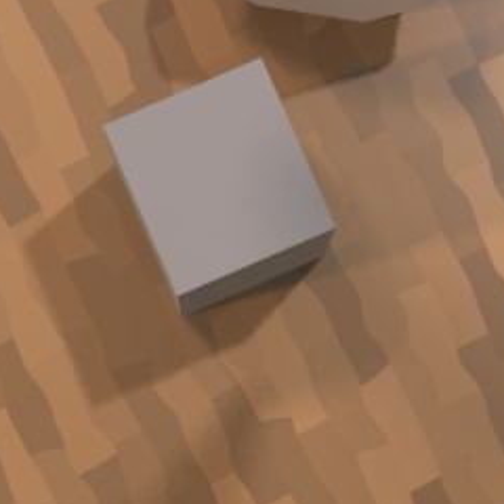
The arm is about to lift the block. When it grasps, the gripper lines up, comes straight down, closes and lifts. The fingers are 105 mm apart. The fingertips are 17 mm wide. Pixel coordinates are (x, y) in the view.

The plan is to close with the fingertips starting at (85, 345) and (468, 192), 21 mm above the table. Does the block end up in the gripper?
Yes.
